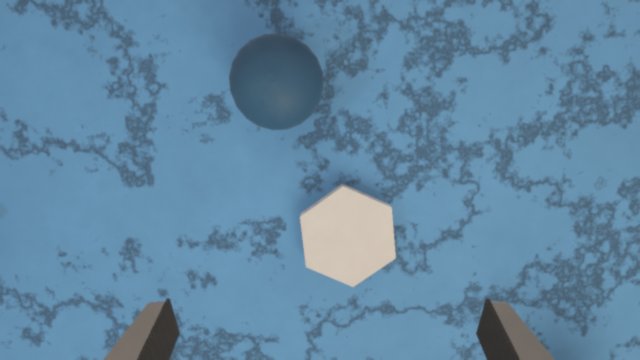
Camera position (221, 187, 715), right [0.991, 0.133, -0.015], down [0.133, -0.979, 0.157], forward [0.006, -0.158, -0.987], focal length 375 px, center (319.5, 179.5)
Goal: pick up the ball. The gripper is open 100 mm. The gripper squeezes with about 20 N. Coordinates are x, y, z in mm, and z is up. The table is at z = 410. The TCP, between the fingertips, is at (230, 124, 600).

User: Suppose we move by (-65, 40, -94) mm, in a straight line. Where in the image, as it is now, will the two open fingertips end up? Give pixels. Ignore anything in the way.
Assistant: (131, 148) and (309, 147)

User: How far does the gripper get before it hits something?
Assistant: All the way

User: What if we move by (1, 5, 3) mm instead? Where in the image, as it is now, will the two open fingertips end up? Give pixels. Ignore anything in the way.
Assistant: (175, 306) and (489, 306)

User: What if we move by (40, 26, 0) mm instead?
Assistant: (304, 256) and (621, 255)

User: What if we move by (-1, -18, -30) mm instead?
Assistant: (198, 319) and (439, 319)
